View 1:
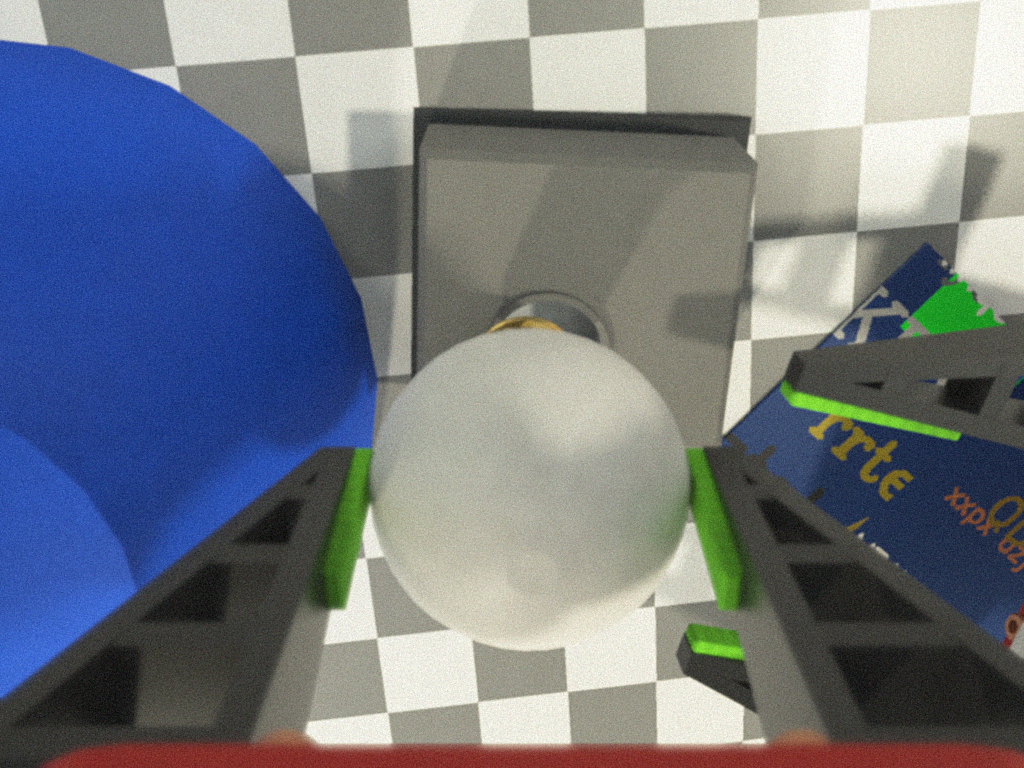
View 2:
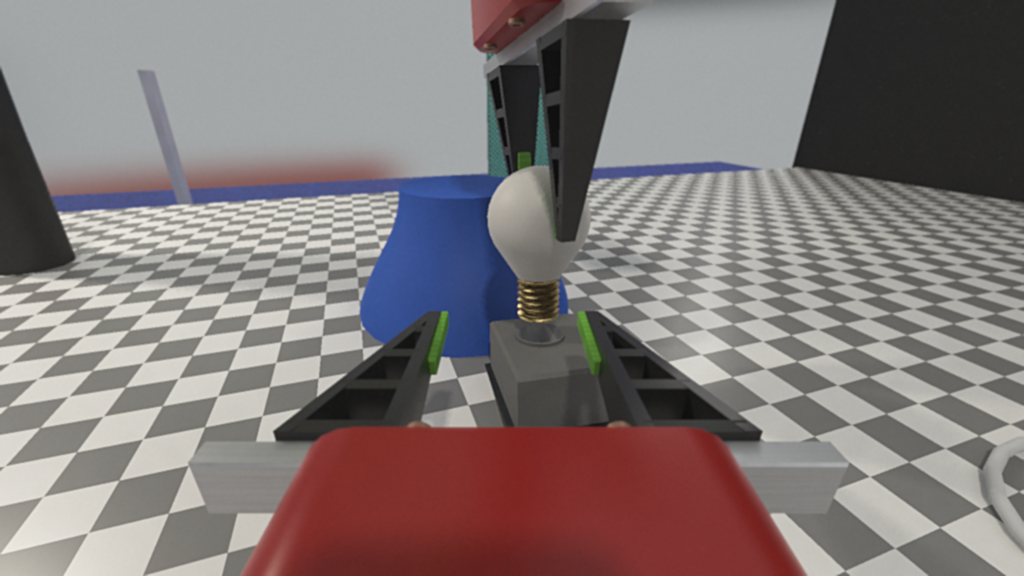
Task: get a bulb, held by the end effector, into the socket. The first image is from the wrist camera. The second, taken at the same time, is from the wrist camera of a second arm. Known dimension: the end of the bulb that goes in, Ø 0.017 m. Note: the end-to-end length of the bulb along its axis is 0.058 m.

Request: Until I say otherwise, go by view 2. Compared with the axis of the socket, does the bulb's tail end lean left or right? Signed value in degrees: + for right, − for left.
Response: 0
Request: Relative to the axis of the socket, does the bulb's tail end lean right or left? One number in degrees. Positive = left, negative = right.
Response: 0
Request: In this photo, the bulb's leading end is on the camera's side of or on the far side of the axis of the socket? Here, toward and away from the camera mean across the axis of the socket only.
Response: Far side
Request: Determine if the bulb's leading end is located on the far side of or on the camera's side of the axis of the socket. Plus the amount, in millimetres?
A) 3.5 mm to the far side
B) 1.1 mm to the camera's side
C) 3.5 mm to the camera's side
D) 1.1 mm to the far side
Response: A
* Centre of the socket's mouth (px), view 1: (547, 353)
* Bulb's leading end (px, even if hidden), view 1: (525, 364)
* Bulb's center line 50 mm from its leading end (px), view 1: (530, 532)
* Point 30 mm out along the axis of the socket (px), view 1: (553, 435)
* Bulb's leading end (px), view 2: (538, 315)
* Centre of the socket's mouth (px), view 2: (539, 333)
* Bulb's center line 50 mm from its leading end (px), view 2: (539, 190)
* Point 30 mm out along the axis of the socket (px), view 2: (540, 261)
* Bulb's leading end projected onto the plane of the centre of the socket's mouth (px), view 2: (538, 329)
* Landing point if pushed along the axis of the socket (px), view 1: (525, 350)
